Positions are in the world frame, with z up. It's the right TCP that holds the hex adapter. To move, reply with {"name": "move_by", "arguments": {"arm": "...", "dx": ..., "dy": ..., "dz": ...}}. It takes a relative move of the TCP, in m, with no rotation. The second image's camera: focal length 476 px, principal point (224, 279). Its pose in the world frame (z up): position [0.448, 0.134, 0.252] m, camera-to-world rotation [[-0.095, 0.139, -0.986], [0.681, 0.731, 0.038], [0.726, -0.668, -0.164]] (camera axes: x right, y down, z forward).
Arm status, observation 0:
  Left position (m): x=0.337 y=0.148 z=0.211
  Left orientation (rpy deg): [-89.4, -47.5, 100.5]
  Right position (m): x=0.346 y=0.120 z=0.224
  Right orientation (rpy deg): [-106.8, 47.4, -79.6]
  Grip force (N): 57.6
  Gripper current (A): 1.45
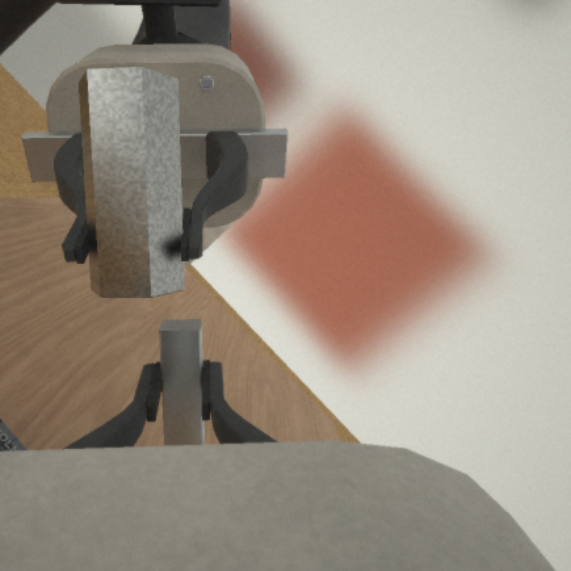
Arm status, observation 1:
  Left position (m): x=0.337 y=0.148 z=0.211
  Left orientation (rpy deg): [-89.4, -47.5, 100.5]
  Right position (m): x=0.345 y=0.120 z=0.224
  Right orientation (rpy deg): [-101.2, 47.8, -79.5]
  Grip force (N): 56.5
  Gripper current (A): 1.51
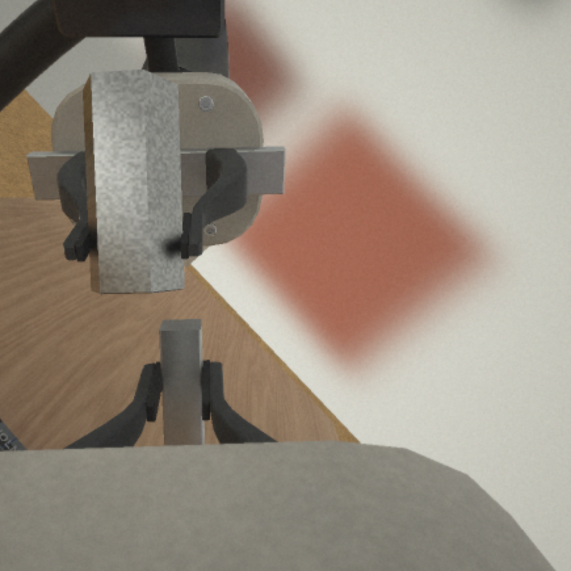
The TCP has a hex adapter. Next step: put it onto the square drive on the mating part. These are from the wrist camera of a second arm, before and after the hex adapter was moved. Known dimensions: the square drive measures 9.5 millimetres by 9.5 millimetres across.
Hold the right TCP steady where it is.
{"name": "move_by", "arguments": {"arm": "right", "dx": 0.000, "dy": 0.000, "dz": 0.000}}
